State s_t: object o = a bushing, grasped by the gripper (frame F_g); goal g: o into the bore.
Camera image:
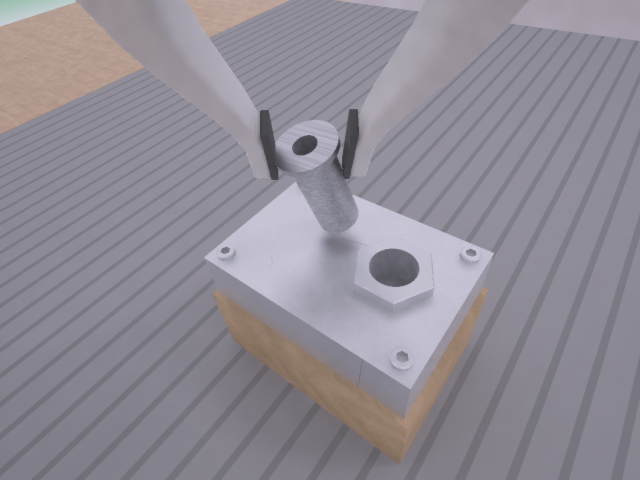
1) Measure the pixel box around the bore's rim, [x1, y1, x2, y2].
[368, 248, 419, 286]
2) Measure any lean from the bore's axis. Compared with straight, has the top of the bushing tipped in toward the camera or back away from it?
It has tipped 12 degrees in toward the camera.
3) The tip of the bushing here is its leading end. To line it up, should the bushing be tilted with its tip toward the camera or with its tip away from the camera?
Tilt it 12° with its tip toward the camera.
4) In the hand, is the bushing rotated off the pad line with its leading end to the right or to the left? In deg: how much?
18° right
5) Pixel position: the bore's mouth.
x=393, y=266
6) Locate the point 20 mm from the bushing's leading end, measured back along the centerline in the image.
x=320, y=177
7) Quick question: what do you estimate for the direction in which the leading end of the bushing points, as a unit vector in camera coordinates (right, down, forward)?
[0.30, 0.51, 0.81]
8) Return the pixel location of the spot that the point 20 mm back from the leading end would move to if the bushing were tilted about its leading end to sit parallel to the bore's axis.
x=335, y=166
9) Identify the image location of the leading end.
x=338, y=215
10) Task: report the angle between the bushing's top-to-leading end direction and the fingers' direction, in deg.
25
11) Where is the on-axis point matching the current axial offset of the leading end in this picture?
x=394, y=262
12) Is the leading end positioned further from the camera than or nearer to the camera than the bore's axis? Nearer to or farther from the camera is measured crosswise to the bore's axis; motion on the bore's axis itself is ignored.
further
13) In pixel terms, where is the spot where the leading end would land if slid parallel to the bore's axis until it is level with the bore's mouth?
x=338, y=220
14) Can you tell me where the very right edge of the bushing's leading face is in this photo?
x=358, y=213
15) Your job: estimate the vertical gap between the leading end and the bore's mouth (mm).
2.2
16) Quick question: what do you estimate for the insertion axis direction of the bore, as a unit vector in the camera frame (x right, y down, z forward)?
[0.08, 0.69, 0.72]
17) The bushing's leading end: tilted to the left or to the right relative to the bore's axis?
right
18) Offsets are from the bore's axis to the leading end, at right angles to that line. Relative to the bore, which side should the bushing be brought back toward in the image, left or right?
Right
